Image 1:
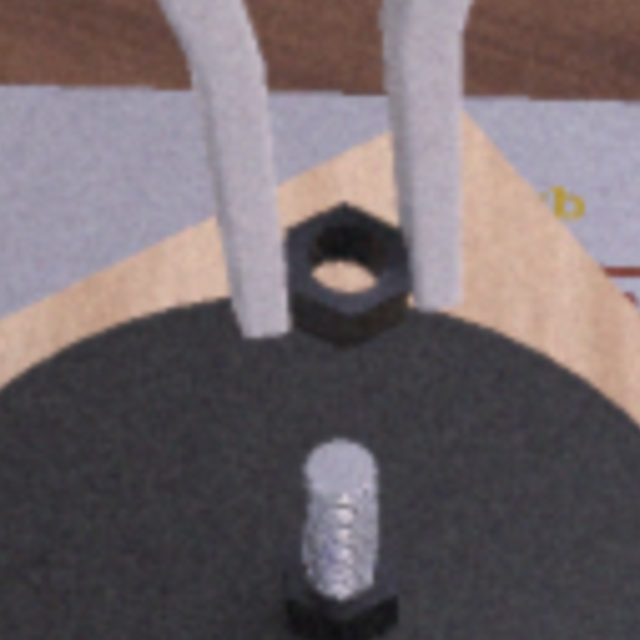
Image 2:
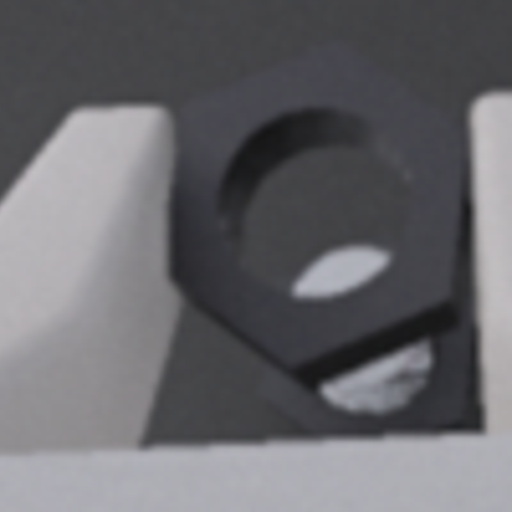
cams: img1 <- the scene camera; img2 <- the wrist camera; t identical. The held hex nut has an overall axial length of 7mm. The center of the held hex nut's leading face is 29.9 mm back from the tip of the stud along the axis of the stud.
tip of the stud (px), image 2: [358, 314]
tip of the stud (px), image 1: [340, 467]
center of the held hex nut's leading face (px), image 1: [341, 295]
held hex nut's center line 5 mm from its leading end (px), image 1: [346, 268]
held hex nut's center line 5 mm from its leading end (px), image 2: [319, 210]
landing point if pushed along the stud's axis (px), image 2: [358, 312]
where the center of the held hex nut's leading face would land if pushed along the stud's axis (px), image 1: [341, 468]
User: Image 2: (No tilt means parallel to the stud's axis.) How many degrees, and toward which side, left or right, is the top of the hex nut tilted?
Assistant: 4 degrees, left
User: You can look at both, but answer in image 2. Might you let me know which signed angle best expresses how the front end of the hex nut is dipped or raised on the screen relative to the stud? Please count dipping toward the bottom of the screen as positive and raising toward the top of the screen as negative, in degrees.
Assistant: +5°
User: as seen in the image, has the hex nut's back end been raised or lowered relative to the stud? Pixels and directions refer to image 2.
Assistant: it's been raised.
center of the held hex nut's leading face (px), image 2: [333, 235]
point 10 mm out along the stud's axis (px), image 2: [351, 292]
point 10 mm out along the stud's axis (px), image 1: [341, 411]
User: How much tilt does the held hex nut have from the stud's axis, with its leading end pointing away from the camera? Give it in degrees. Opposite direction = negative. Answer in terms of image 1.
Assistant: 4
